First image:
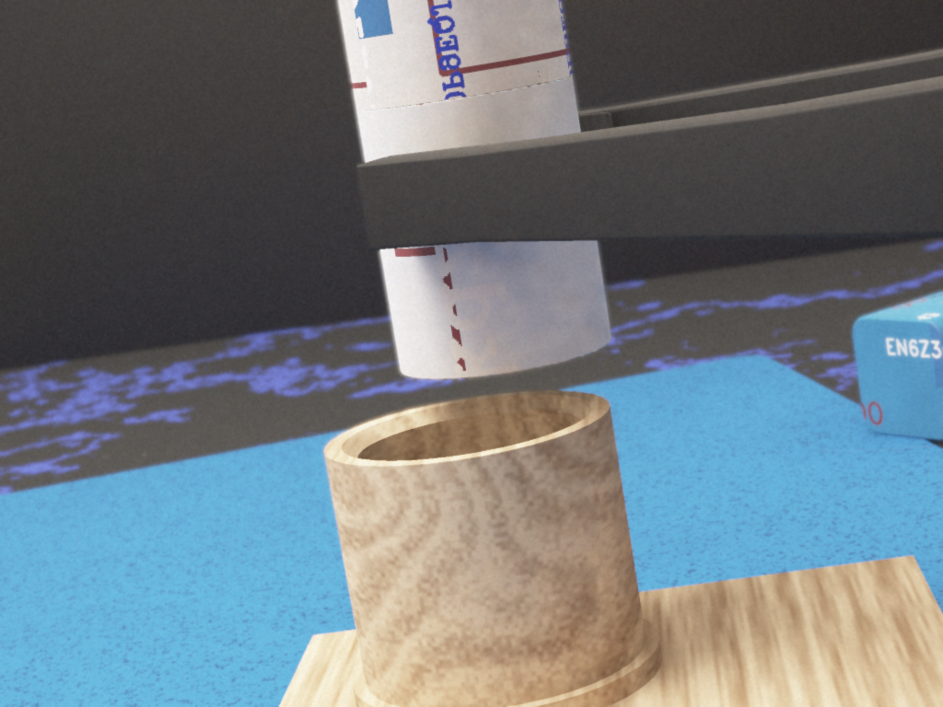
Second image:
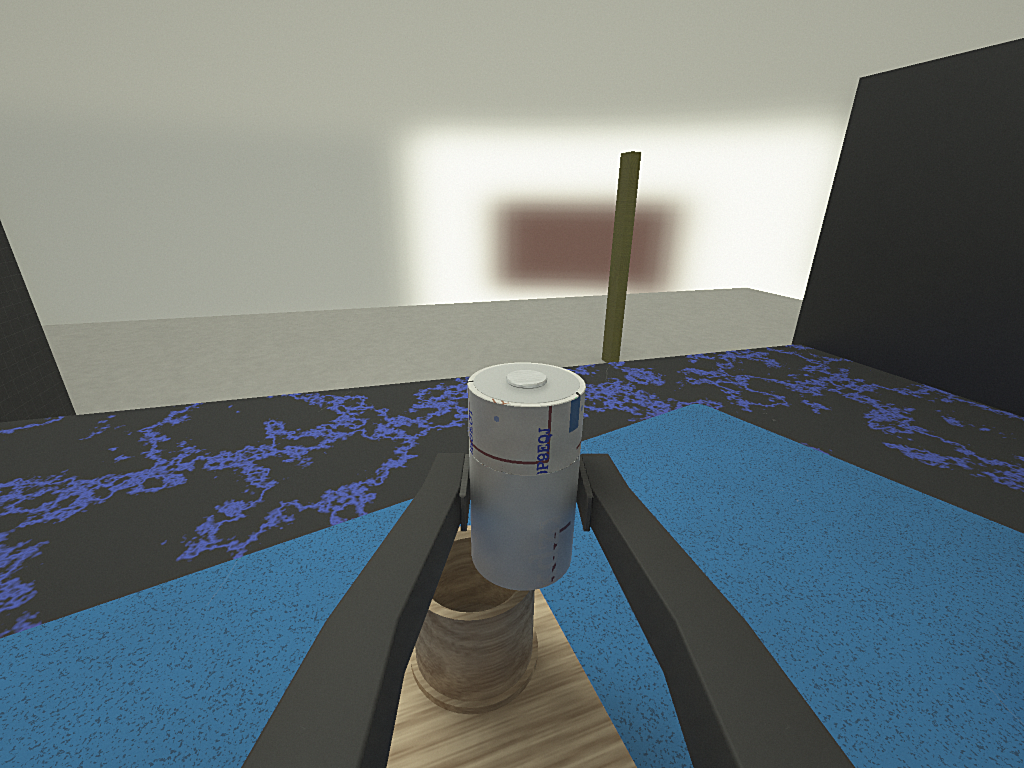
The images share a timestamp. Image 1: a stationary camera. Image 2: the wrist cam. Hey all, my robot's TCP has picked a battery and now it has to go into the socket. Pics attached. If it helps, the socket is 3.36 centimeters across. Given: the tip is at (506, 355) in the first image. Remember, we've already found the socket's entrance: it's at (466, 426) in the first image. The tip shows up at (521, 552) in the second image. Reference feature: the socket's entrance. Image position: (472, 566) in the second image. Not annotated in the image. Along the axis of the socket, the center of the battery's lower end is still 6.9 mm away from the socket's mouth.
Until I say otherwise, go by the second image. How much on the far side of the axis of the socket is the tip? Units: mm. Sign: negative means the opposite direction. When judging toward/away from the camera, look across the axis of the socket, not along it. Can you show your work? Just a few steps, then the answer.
The second image: tip at (521, 552), socket at (472, 566)
The first image: tip at (506, 355), socket at (466, 426)
Let g be the gap along the axis, d the offset away from the second image's camera, and s the offset to the right in the second image
s ≈ 16.3 mm
In the second image it looks 3.6 mm out along the axis: 0.72 g + 0.69 d - 0.05 s = 3.6
In the first image it looks 7.8 mm across the axis (right is positive): -0.9 d + 0.43 s = 7.8
Solving: g = 7.0 mm, d = -0.9 mm
So: -0.9
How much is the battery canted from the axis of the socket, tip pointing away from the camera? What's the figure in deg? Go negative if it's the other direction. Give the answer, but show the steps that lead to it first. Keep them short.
Tip at (521, 552)
50 mm back along its center line: (525, 416)
If it were straight, that would be at (524, 416)
The difference has a component of 0.2 px towards the camera
At about 1.53 px/mm, that's 0.2 / 1.53 = 0.1 mm
Its back end leans asin(0.1 / 50) = 0° that way
So: 0
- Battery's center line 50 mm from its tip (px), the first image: (454, 31)
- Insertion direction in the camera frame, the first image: [0.16, 0.97, 0.17]
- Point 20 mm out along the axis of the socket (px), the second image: (471, 518)
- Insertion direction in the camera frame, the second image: [-0.01, 0.92, 0.38]
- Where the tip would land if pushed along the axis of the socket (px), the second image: (520, 568)
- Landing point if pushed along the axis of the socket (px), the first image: (513, 399)
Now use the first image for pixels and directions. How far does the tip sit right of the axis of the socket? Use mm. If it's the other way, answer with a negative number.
7.6
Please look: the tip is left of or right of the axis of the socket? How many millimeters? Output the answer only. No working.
Right, 7.6 mm
